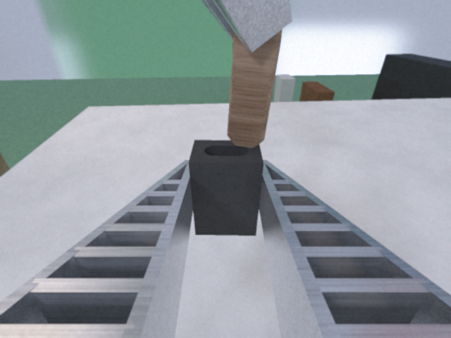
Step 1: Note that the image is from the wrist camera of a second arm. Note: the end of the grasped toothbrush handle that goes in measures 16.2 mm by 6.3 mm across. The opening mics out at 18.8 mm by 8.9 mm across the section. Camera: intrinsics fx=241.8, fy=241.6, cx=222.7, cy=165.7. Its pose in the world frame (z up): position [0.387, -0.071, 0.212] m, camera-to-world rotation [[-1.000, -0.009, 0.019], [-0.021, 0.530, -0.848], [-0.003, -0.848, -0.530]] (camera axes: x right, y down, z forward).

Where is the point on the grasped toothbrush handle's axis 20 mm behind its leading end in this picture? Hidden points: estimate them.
[249, 100]
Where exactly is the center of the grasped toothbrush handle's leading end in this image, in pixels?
[244, 144]
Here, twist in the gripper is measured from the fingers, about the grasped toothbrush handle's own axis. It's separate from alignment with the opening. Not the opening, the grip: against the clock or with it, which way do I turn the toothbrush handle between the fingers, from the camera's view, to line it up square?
against
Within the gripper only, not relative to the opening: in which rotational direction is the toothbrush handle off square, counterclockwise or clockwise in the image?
Clockwise
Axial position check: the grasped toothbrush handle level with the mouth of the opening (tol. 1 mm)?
Yes
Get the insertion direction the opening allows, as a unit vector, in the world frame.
[0.00, -0.02, -1.00]
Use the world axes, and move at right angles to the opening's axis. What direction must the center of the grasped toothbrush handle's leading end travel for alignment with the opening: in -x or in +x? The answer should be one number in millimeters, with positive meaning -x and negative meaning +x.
-8
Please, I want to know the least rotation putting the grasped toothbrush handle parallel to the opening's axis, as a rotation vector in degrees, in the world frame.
[2, 3, 0]
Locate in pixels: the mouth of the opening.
[226, 150]
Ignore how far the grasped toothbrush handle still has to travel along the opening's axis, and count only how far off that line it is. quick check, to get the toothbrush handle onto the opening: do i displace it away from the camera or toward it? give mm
toward the camera, 5 mm
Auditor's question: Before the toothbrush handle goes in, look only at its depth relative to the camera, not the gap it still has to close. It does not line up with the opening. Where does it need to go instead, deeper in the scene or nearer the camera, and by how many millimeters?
Nearer the camera, 5 mm
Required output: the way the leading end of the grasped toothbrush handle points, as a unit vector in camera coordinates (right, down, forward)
[-0.05, 0.82, 0.57]
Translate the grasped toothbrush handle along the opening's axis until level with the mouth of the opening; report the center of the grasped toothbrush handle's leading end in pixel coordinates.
[244, 145]
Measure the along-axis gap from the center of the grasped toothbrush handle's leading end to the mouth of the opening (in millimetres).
0
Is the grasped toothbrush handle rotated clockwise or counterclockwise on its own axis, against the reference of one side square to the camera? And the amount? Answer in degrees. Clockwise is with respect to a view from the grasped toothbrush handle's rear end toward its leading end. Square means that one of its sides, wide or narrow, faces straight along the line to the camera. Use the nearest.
4° clockwise
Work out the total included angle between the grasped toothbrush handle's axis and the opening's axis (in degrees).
4
